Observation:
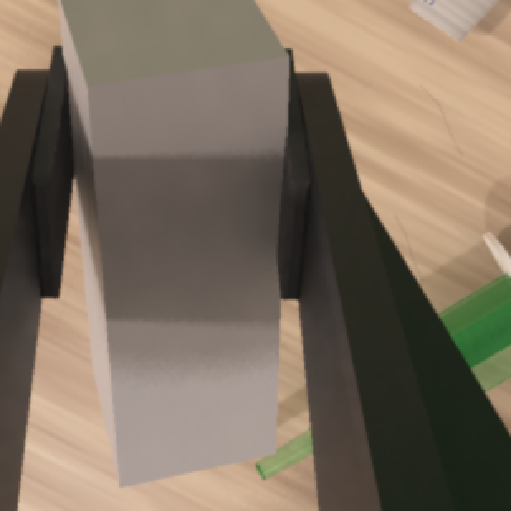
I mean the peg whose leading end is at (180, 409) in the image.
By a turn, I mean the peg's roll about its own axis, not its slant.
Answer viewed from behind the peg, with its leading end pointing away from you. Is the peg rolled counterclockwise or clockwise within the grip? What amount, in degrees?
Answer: counterclockwise, 13 deg
